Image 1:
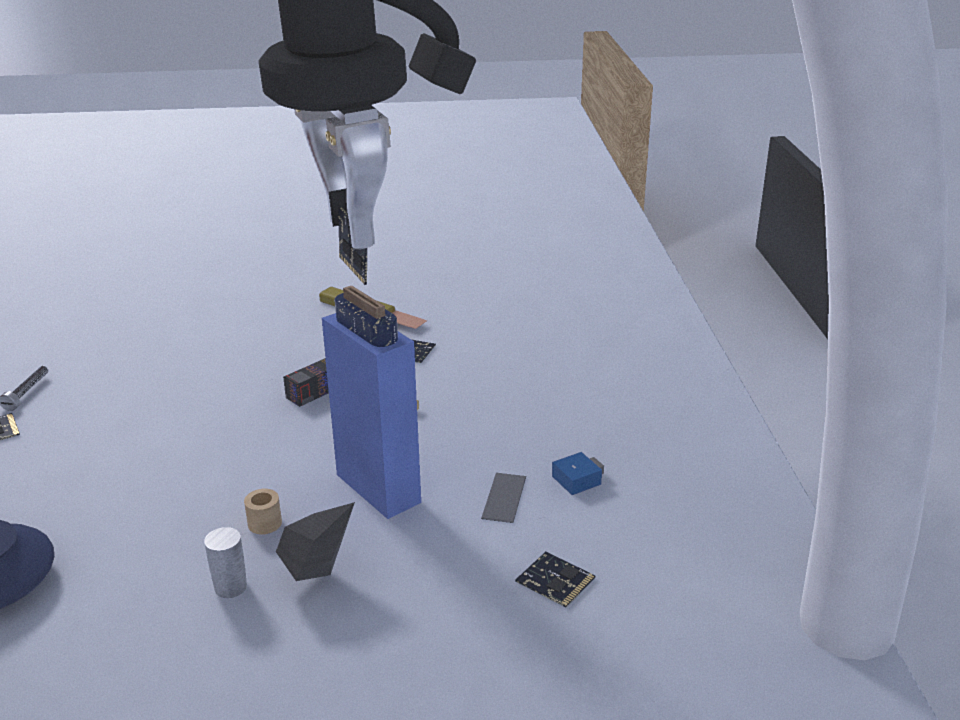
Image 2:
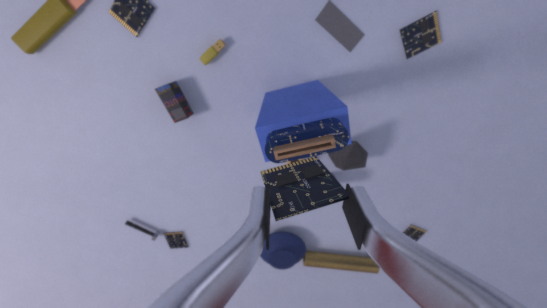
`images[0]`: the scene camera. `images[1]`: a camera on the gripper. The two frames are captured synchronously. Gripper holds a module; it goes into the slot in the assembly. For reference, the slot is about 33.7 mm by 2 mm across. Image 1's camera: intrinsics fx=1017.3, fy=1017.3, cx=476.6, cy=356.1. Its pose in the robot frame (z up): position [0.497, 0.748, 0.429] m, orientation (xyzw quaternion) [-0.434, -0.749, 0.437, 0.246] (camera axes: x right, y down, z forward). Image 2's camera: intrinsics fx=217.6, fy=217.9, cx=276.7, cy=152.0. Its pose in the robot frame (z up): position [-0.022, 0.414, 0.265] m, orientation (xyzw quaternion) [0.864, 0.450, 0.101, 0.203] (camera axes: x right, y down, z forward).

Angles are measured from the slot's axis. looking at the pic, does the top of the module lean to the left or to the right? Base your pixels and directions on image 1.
right
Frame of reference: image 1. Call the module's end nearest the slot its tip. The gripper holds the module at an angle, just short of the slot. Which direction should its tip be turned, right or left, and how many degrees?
Right, 4 degrees
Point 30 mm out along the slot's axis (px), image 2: (310, 175)
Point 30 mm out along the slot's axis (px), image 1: (360, 253)
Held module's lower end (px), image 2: (288, 164)
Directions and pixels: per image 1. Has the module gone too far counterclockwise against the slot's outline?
No
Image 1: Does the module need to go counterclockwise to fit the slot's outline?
Yes
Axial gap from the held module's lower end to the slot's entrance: 1.43 cm
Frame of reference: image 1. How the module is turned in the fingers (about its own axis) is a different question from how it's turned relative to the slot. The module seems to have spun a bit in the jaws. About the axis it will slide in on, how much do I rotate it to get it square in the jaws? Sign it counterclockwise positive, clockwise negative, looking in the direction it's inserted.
-10°
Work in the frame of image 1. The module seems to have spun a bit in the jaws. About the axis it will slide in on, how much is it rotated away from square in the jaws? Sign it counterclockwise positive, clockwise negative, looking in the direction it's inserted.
10°
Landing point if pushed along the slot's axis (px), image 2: (287, 153)
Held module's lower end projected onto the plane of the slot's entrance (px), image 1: (354, 291)
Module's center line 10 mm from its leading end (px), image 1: (352, 258)
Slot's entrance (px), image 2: (304, 149)
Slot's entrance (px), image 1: (363, 296)
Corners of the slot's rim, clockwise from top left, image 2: (277, 153), (331, 142), (331, 145), (278, 156)
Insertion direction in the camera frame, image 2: [0.01, -0.44, 0.90]
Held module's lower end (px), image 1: (352, 270)
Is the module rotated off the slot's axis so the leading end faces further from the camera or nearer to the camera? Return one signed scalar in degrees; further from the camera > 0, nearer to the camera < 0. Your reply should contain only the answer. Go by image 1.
13
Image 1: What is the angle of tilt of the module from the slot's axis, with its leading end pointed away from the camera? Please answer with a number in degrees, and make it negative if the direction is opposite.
13
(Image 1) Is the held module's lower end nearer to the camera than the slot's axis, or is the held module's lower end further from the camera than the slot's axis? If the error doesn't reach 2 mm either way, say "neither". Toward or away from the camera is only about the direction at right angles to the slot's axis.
Further
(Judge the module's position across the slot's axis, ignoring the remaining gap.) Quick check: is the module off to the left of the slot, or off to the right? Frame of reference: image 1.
It's off to the left.
